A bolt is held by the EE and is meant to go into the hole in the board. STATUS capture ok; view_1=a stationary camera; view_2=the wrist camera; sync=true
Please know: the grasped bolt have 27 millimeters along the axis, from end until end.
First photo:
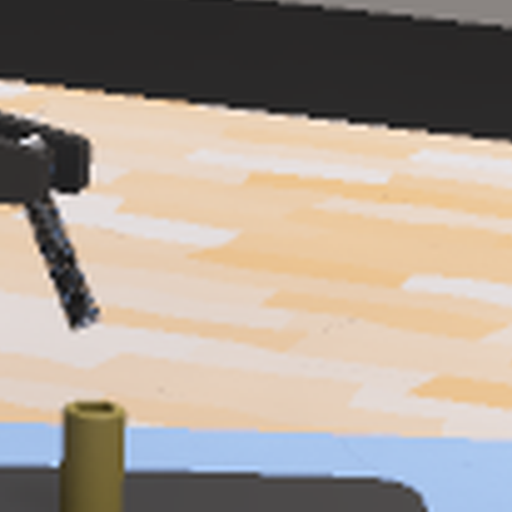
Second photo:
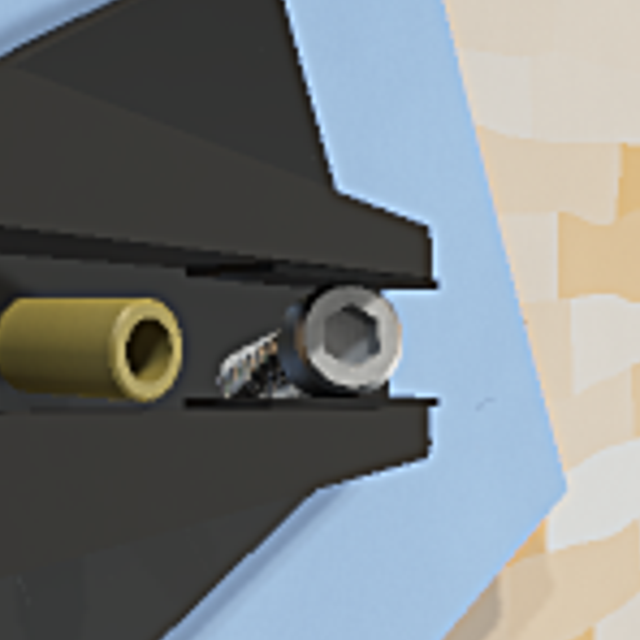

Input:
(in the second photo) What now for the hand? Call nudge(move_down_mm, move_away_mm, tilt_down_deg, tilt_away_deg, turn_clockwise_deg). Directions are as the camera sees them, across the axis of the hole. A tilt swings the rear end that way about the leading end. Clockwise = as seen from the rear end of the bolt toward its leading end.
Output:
nudge(-2.2, 0.8, 8, 33, 0)
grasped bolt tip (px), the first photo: [86, 324]
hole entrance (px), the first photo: [94, 407]
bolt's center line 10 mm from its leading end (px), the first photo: [60, 258]
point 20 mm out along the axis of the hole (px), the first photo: [100, 271]
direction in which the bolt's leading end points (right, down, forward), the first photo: [0.36, 0.93, -0.10]
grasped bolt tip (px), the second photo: [246, 381]
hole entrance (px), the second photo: [149, 350]
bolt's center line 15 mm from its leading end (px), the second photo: [298, 358]
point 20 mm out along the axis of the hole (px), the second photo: [321, 357]
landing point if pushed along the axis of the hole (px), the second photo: [142, 375]
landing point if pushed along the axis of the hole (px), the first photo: [82, 410]
